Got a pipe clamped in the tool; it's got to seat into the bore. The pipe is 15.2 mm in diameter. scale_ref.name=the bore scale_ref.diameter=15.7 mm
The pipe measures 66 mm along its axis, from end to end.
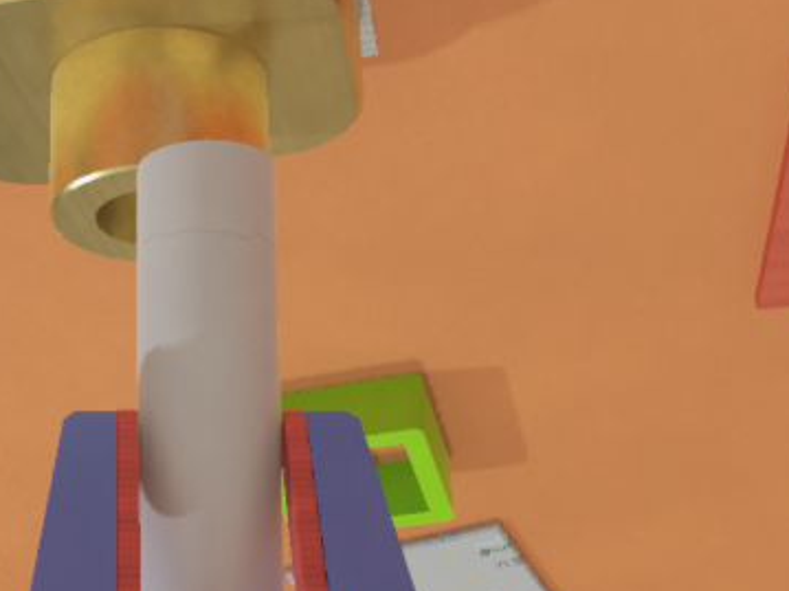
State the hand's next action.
Swing the pipe's rear end 3.6 deg toward the viewer, pivoting on its leading end. Shift the pipe 5.4 mm to the left and 15.5 mm away from the viewer. Then slide it straight in.
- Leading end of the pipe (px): (206, 169)
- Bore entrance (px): (159, 218)
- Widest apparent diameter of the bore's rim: 129 px
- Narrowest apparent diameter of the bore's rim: 57 px
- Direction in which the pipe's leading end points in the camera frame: [0.00, -0.98, 0.22]
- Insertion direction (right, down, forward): [0.00, -0.96, 0.28]
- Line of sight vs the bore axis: 64.3 deg
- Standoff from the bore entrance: 1.7 mm
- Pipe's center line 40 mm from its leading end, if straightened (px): (212, 520)
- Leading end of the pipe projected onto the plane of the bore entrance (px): (206, 156)
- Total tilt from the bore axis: 3.7 deg
